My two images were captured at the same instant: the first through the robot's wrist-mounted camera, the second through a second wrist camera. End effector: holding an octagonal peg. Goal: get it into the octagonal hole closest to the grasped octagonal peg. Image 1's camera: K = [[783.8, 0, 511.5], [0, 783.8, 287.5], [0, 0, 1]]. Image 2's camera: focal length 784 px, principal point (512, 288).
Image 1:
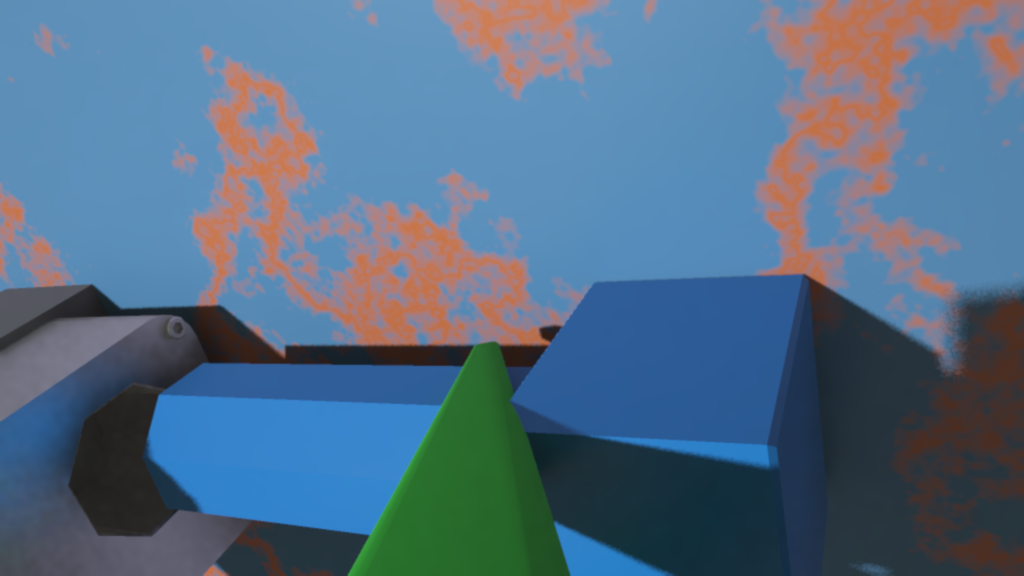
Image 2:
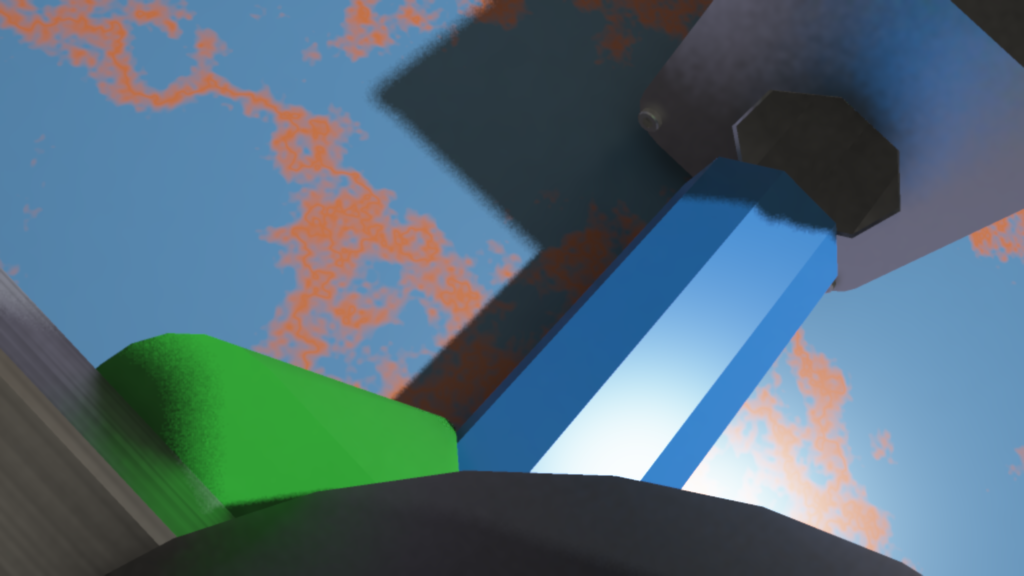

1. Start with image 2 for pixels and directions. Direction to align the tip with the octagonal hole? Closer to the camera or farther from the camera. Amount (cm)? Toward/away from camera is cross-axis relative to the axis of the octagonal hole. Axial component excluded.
0.86 cm closer
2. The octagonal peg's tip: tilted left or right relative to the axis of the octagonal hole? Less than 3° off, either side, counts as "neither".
neither
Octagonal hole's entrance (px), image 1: (142, 460)
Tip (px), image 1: (208, 438)
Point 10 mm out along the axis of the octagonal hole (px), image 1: (170, 462)
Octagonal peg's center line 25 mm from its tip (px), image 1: (284, 444)
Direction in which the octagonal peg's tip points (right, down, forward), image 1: [-0.89, 0.03, 0.45]
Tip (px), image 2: (758, 228)
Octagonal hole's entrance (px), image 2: (812, 166)
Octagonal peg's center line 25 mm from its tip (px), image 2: (695, 304)
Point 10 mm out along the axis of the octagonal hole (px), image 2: (789, 194)
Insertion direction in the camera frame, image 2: [0.64, -0.65, 0.41]
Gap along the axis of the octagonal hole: 1.50 cm
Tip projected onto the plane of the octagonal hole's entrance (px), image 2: (792, 186)
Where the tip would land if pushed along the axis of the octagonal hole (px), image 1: (166, 435)
